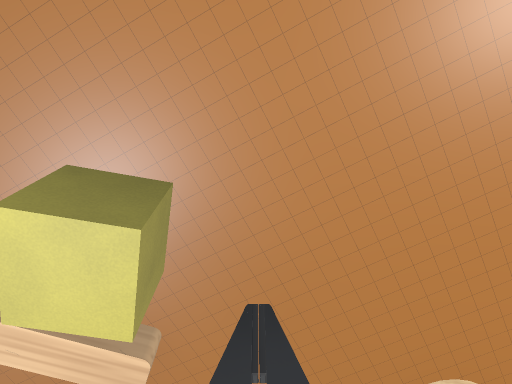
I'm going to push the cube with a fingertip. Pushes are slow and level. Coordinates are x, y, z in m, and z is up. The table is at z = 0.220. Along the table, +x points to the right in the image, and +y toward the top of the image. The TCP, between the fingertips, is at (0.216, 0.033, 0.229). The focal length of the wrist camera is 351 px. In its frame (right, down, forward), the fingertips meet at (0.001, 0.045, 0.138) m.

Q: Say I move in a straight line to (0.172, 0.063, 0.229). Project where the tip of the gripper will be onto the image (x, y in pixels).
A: (139, 241)

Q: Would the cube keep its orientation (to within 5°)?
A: Yes.
